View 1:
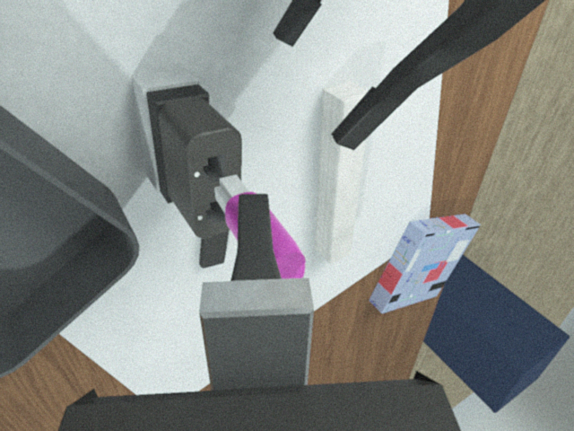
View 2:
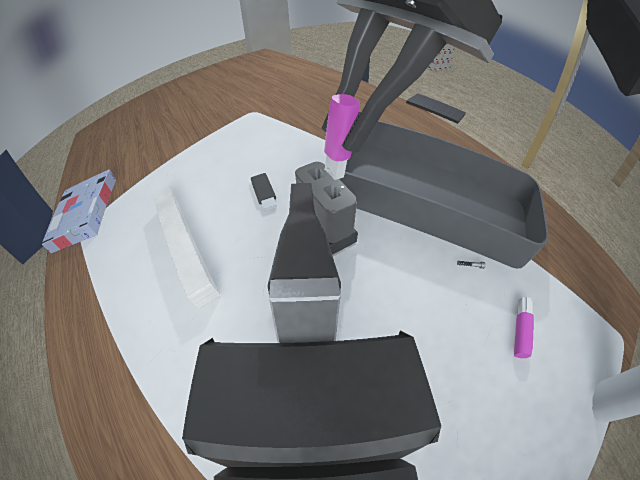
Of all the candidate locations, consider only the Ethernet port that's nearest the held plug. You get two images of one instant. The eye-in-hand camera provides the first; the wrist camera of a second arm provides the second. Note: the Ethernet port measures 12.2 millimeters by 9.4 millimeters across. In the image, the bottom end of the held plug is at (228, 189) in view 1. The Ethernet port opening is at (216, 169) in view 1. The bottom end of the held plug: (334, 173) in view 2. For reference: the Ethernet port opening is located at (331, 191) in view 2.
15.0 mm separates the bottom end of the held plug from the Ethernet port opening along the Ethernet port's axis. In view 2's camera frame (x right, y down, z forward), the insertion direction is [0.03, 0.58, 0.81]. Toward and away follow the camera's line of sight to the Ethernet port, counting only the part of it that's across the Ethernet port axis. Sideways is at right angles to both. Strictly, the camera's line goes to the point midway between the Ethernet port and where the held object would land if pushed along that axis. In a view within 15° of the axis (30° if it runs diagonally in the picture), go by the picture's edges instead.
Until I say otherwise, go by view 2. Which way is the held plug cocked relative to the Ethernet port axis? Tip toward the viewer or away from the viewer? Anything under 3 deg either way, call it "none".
none
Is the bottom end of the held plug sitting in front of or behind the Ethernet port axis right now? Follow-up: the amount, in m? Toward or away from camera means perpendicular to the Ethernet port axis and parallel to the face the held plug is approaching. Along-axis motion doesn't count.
Behind, 0.001 m
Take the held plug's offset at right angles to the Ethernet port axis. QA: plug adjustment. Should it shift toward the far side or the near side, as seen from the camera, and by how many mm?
Near side, 1 mm
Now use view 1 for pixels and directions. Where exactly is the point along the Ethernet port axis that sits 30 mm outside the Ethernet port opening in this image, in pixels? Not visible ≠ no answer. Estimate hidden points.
(251, 209)
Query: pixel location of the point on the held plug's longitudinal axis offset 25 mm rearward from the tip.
(253, 225)
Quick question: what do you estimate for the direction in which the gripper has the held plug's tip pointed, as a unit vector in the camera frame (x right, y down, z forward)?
[-0.43, -0.54, 0.72]
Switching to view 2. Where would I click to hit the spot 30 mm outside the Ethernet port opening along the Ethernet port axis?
(331, 155)
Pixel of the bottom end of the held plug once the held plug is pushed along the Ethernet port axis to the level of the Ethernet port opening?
(333, 190)
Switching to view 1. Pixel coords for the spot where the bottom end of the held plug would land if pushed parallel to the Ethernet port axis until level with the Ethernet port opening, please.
(212, 170)
